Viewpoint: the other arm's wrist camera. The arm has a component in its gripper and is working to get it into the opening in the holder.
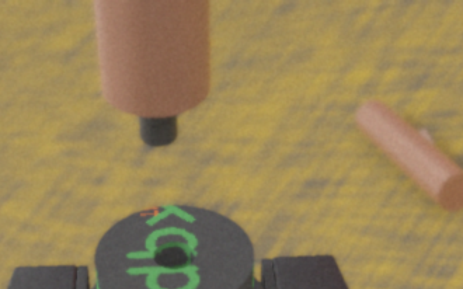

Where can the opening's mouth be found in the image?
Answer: (174, 255)

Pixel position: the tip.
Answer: (158, 136)

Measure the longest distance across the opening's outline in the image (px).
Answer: 42

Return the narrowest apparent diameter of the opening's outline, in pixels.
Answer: 27

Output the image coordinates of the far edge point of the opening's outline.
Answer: (173, 241)

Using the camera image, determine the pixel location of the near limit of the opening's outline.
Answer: (175, 268)

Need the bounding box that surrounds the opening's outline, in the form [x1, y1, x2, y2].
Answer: [153, 241, 195, 268]

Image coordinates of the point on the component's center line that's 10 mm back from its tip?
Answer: (154, 40)

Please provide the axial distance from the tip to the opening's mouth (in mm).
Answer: 11.6

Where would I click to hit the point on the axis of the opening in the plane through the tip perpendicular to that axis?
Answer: (170, 158)

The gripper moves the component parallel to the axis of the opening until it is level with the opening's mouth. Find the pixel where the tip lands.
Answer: (163, 232)

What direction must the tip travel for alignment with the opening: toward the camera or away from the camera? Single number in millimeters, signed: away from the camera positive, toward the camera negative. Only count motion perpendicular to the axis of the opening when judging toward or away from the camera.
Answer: -3.7

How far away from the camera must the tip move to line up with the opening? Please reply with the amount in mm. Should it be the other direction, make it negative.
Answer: -3.7

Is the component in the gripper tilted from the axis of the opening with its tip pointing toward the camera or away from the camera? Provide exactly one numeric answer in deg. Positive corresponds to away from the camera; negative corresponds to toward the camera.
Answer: 0.0

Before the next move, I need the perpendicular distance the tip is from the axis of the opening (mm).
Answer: 3.8
